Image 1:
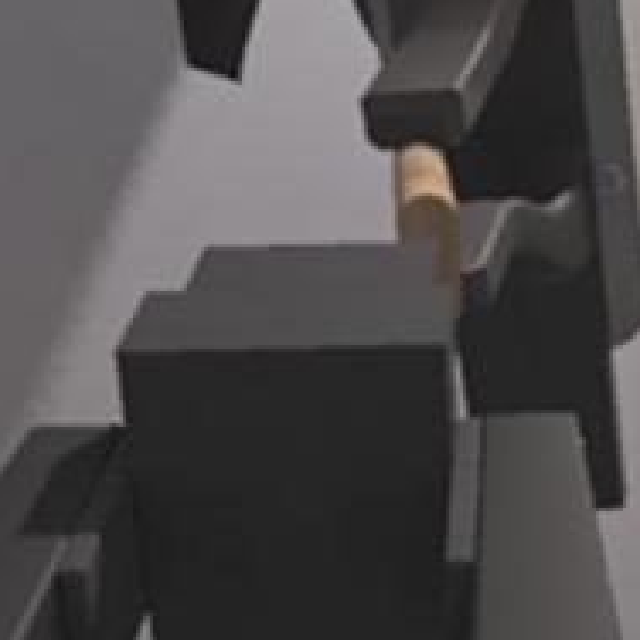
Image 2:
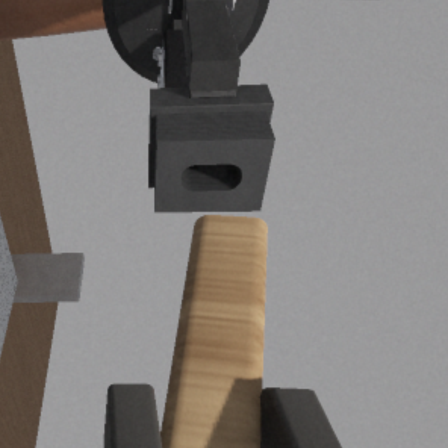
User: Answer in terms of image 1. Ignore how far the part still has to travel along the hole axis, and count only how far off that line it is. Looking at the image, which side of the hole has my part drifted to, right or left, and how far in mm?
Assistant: Right, 5.6 mm
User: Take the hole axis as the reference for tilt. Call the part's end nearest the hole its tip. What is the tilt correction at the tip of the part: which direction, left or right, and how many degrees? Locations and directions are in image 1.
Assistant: Left, 3°
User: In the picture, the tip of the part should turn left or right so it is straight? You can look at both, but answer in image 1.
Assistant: left
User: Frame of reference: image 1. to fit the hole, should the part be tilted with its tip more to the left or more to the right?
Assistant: left
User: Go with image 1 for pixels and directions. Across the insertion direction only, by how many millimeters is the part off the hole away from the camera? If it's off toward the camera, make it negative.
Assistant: -1.8 mm
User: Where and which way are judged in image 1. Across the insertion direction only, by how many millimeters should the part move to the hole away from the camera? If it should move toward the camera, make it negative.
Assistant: +1.8 mm
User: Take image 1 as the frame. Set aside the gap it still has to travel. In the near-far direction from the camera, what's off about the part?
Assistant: It's too near the camera.
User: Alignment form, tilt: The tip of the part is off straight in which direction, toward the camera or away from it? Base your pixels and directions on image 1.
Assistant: The tip is off straight by 9° toward the camera.
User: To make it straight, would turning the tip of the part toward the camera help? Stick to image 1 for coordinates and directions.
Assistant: No
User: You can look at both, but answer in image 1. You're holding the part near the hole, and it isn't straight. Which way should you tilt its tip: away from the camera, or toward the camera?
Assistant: away
